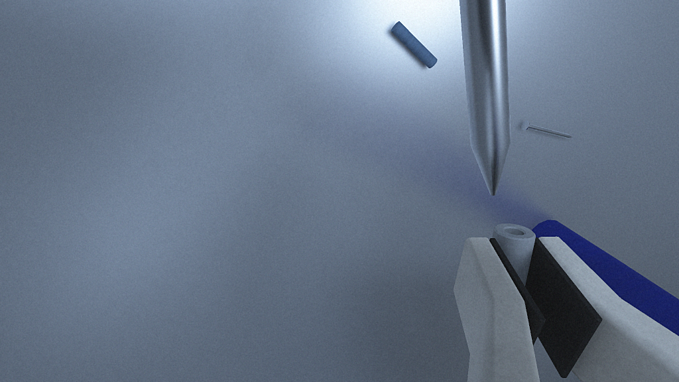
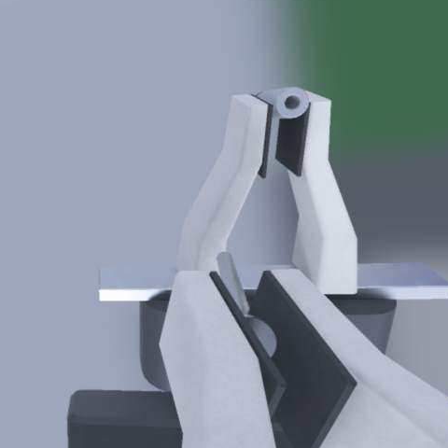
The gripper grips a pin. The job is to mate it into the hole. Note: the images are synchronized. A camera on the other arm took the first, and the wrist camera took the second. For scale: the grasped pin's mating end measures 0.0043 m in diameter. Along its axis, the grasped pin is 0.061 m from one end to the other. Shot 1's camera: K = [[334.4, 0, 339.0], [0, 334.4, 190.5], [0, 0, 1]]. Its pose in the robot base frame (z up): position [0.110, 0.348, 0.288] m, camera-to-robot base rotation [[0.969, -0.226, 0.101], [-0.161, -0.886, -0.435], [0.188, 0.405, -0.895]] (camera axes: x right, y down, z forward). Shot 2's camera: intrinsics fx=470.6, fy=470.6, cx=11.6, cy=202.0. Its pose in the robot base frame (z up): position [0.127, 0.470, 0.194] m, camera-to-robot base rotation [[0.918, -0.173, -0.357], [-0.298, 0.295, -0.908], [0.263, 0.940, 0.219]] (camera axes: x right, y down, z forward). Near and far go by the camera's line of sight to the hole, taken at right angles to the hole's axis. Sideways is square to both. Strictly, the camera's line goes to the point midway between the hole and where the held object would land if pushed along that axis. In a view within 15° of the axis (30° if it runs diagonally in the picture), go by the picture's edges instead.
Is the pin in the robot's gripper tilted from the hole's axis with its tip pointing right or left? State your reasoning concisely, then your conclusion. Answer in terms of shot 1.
Tip at (493, 194)
20 mm back along its center line: (482, 13)
If it were straight, that would be at (523, 8)
The difference has a component of 38.6 px left
At about 10.81 px/mm, that's 38.6 / 10.81 = 3.6 mm
Its tail end leans asin(3.6 / 20) = 10° that way, so its tip points right
So: right
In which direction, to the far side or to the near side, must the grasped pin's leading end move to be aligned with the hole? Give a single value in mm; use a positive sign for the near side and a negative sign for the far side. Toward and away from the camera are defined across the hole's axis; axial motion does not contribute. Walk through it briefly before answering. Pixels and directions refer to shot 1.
Shot 1: tip at (493, 194), hole at (514, 230)
Shot 2: tip at (223, 252), hole at (292, 102)
Let g be the gap along the axis, d the offset away from shot 1's camera, and s the offset to the right in shot 1
s ≈ -4.1 mm
In shot 1 it looks 3.8 mm out along the axis: 0.92 g + 0.38 d + 0.01 s = 3.8
In shot 2 it looks 42.7 mm across the axis (down is positive): -0.86 d + 0.5 s = 42.7
Solving: g = 25.7 mm, d = -52.0 mm
So: -52.0
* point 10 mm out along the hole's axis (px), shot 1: (521, 195)
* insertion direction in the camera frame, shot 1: [0.00, 0.95, 0.32]
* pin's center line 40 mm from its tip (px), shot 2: (236, 300)
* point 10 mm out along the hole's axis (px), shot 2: (306, 101)
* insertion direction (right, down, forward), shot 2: [0.15, -0.17, 0.97]
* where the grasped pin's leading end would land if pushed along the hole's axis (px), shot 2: (202, 233)
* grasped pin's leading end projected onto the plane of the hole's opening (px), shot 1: (466, 359)
